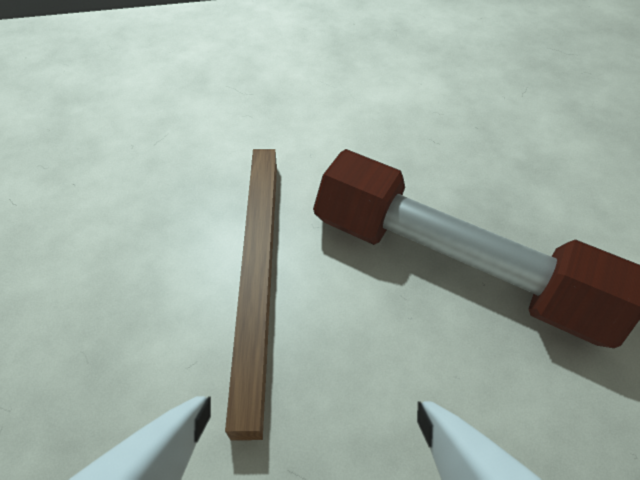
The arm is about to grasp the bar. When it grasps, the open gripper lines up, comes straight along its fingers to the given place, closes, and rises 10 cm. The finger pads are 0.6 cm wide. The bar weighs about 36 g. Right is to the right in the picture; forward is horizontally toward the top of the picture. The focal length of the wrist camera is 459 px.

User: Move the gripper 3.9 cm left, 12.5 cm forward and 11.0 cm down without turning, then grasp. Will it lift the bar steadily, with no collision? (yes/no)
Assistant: yes

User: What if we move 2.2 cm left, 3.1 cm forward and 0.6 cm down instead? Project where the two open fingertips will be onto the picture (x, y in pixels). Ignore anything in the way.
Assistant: [159, 315] and [334, 319]

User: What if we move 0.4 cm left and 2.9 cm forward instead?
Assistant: [211, 312] and [393, 316]

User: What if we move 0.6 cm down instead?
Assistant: [214, 412] and [413, 416]

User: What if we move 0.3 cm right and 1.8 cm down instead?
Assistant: [231, 423] and [415, 427]

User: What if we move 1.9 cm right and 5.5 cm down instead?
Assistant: [286, 449] and [439, 453]

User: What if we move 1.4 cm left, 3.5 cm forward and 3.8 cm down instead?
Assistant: [204, 342] and [351, 346]

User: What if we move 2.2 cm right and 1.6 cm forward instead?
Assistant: [291, 354] and [483, 358]

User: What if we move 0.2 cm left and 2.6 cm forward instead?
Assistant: [215, 323] and [399, 327]
